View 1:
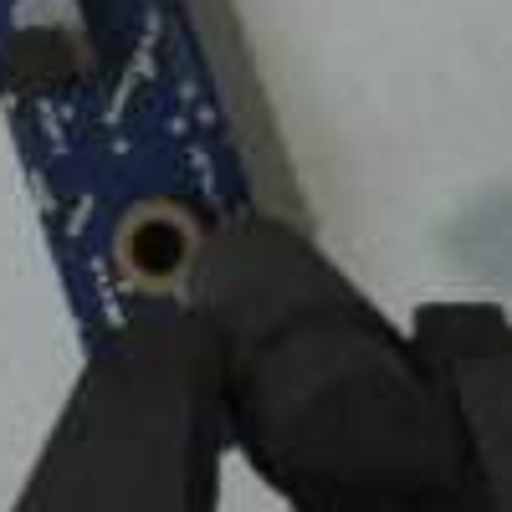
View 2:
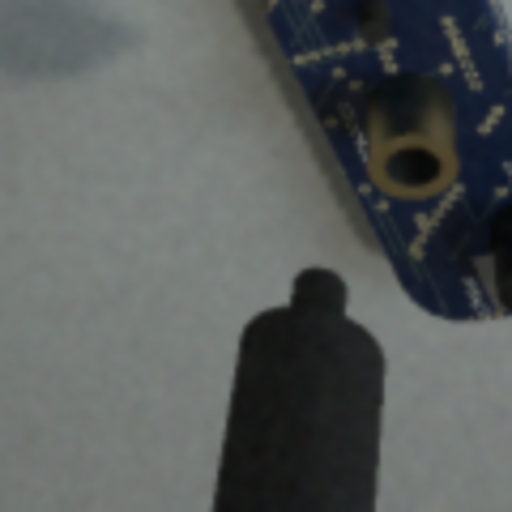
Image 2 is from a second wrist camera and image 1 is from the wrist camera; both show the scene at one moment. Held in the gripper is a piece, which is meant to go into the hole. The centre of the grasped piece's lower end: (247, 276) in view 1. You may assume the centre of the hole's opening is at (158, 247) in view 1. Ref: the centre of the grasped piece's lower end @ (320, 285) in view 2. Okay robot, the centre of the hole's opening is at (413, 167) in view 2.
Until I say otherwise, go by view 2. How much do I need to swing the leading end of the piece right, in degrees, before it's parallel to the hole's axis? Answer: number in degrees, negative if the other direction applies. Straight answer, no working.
-7

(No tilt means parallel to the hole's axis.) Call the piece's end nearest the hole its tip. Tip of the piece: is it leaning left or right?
Right.

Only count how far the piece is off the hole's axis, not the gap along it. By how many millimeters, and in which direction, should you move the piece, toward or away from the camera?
1.1 mm away from the camera

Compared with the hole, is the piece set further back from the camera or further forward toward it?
Further forward

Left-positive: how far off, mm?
9.3 mm

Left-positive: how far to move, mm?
-9.3 mm
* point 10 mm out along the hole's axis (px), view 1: (152, 265)
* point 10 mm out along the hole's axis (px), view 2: (419, 278)
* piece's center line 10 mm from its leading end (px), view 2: (304, 417)
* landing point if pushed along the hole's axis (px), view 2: (322, 161)
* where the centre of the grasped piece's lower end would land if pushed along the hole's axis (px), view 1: (247, 256)

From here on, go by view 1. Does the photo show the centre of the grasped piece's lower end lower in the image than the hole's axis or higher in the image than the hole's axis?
lower

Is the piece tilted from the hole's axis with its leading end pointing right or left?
left
